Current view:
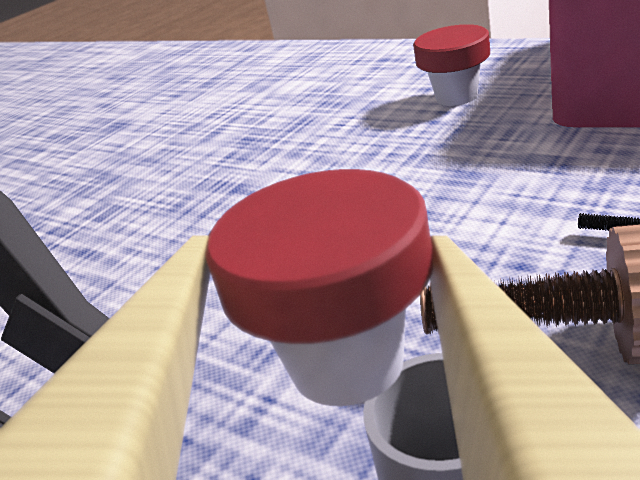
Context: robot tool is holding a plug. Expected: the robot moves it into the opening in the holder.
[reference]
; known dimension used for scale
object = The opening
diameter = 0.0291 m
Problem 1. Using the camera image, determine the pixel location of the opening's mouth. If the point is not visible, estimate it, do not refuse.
(440, 406)
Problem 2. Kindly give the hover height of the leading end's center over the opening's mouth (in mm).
18.1 mm
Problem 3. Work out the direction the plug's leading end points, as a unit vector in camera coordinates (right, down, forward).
[0.20, 0.84, 0.50]
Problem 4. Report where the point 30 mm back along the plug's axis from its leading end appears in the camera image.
(317, 239)
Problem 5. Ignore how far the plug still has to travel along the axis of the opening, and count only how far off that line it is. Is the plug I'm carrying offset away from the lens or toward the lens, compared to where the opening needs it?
It's offset toward the lens.
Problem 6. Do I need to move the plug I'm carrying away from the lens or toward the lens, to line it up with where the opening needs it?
I need to move it away from the lens.
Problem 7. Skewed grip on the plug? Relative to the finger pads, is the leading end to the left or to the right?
Right
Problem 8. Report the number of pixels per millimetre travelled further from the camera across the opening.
3.5
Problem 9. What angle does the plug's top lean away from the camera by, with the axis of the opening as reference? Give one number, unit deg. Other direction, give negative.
1
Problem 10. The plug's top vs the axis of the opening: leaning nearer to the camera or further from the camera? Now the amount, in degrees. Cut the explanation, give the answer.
Further, 1°
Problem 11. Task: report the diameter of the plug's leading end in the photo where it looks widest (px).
111 px
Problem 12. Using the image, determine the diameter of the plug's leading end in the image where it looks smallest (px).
73 px
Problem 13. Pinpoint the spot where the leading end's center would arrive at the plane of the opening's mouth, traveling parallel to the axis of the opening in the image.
(363, 428)
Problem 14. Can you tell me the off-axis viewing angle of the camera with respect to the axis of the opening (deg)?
44°
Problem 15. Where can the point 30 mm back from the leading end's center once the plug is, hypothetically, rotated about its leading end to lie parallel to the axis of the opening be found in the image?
(316, 241)
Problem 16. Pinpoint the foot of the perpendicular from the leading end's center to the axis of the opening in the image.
(430, 342)
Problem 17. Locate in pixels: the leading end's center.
(347, 365)
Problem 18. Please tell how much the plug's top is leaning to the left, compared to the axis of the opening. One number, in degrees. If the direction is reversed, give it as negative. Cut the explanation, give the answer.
0
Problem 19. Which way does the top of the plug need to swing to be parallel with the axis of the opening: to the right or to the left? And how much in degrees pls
0°
